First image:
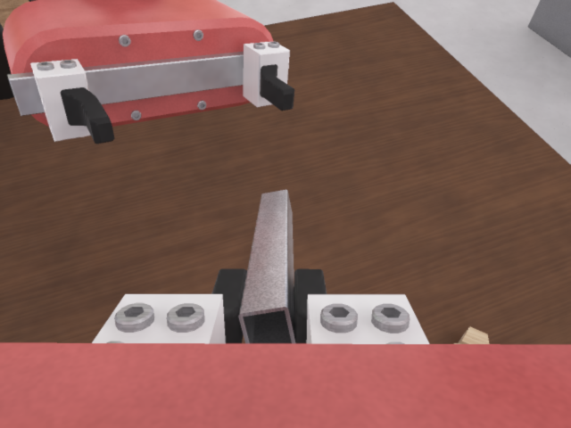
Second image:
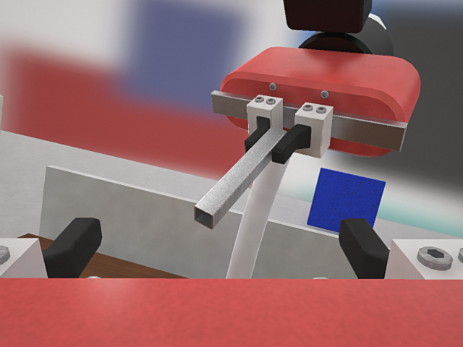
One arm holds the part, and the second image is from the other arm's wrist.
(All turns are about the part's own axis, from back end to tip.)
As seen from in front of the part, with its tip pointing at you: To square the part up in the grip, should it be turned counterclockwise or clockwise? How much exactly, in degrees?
Counterclockwise, 11 degrees
